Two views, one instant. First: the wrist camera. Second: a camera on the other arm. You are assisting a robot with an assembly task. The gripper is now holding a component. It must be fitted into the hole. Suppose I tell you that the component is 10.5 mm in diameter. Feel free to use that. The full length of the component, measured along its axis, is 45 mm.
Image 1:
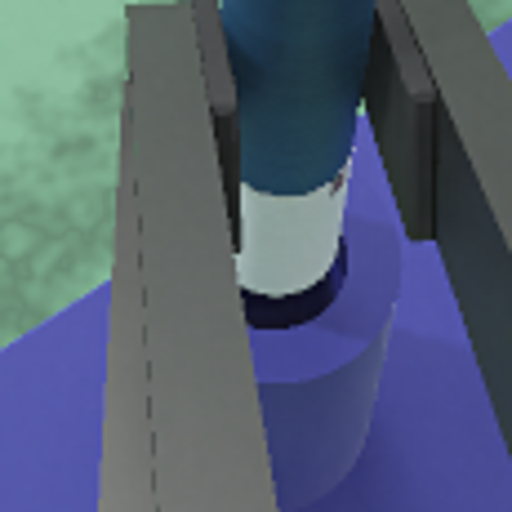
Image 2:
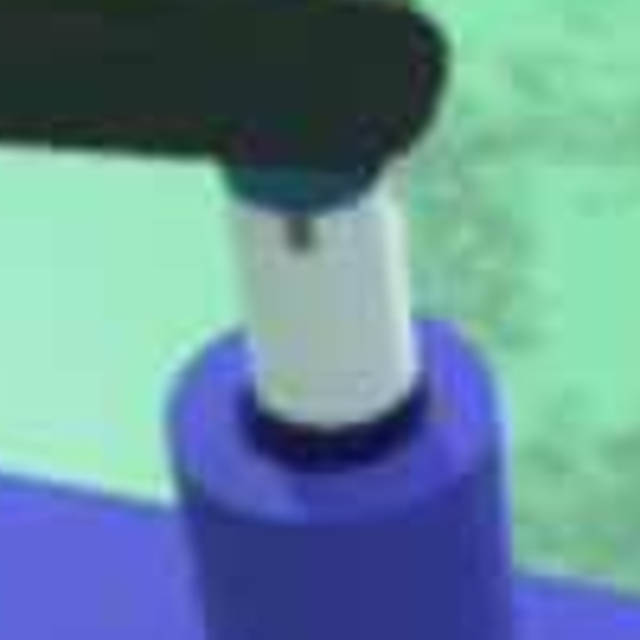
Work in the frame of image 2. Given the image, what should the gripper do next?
It's lined up and straight, so push it straight in.
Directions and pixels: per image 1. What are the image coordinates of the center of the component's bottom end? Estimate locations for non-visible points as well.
(274, 237)
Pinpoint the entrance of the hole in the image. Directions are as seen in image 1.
(270, 256)
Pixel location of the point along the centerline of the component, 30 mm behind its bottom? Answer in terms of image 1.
(293, 43)
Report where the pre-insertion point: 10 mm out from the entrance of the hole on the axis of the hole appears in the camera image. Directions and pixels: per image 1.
(275, 199)
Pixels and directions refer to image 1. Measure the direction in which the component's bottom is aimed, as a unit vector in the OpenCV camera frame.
[-0.02, 0.63, 0.77]
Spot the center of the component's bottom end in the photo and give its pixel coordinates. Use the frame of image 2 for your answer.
(334, 375)
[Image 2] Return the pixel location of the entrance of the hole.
(332, 406)
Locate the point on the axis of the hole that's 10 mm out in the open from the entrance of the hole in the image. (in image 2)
(316, 289)
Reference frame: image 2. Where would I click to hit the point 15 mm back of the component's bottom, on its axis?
(309, 192)
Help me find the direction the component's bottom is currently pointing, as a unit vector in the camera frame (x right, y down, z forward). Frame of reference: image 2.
[-0.06, 0.68, 0.73]
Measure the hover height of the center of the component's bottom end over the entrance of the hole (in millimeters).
3 mm
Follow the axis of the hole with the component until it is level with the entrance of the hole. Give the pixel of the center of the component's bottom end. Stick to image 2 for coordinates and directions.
(338, 406)
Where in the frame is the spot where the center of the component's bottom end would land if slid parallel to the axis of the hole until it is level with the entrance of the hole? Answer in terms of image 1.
(272, 252)
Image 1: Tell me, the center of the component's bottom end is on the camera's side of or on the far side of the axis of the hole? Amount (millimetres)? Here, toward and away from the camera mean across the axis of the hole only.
0 mm
